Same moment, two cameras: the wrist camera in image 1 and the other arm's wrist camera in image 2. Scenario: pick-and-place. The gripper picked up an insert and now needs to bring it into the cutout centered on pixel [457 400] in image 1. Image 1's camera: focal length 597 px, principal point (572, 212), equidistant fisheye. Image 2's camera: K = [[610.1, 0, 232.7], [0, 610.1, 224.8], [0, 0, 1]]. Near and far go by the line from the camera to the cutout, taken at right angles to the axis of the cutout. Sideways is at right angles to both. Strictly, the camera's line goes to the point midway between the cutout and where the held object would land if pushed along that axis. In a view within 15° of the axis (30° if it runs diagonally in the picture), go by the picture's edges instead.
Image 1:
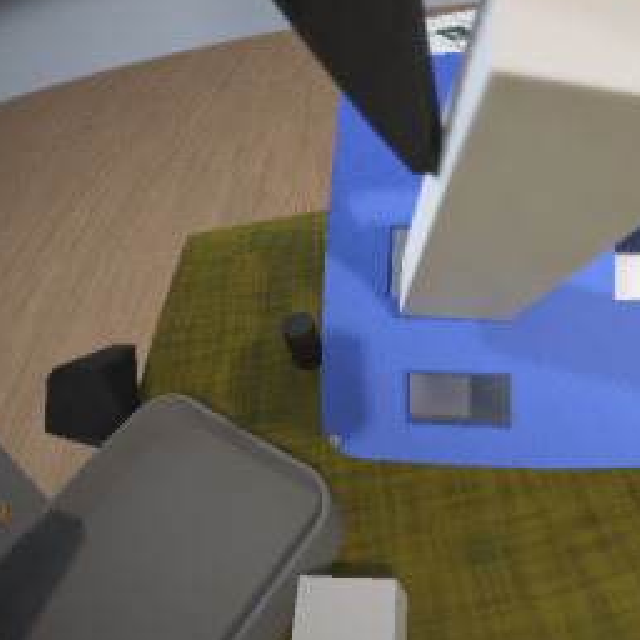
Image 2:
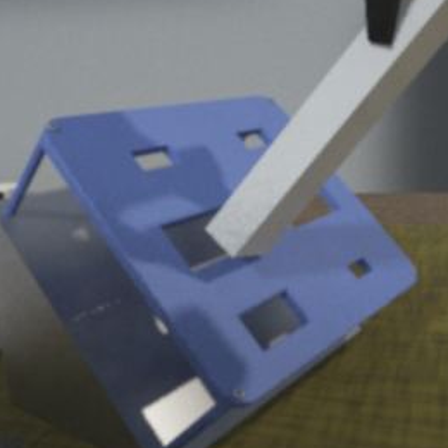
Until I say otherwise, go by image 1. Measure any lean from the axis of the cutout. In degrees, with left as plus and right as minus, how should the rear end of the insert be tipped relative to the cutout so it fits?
+19°

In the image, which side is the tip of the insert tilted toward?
Left

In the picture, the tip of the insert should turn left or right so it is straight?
right

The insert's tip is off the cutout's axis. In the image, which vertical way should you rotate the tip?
Up

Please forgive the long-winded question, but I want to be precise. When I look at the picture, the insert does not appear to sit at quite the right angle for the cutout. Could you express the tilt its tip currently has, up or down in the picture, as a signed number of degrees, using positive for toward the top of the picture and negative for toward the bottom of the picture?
-9°

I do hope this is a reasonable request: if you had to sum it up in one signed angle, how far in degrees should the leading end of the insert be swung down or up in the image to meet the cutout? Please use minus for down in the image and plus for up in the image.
+9°

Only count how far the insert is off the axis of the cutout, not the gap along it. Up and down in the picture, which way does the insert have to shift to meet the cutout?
Down

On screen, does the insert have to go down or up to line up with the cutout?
Down
